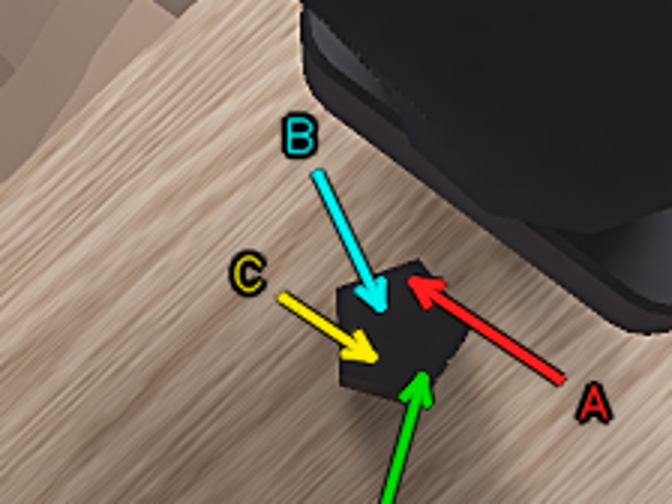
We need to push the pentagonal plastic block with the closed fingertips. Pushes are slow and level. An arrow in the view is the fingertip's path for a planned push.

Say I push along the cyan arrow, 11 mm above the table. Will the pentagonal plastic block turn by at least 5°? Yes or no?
No

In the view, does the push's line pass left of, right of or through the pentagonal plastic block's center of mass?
Through it

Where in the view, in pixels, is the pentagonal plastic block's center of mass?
(396, 336)

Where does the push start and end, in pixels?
From (317, 173) to (380, 307)
